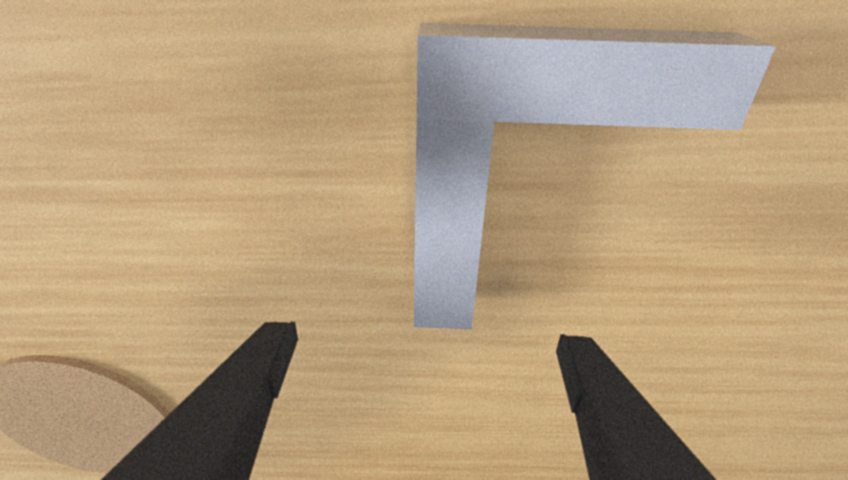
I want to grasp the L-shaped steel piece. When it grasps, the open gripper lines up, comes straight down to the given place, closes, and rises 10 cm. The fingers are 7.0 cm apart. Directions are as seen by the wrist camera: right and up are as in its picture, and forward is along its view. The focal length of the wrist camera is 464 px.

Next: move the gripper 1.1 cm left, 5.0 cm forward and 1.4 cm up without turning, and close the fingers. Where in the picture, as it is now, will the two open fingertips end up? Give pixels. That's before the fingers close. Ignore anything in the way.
(304, 267) and (490, 275)

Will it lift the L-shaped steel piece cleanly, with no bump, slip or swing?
No.
